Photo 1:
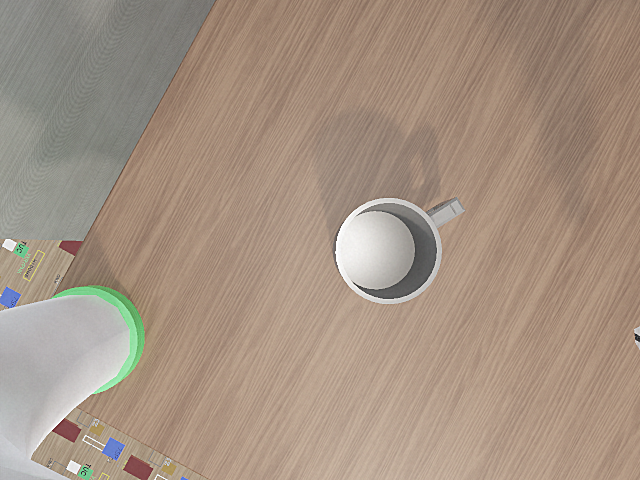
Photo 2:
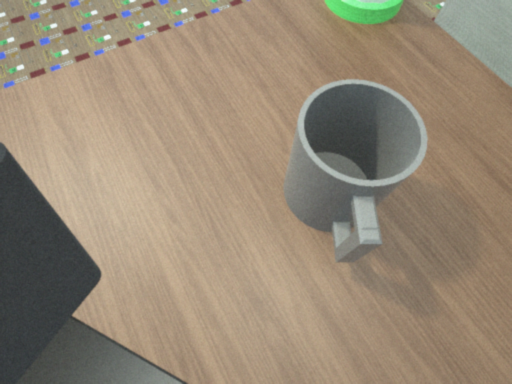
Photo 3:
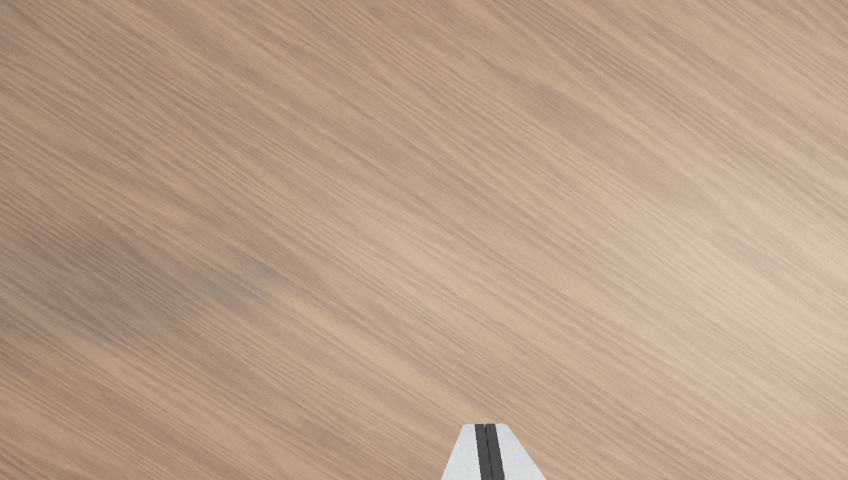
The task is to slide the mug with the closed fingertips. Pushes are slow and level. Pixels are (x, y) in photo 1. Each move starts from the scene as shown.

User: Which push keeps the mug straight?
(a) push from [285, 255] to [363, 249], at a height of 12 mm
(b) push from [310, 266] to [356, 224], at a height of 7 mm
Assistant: (a)
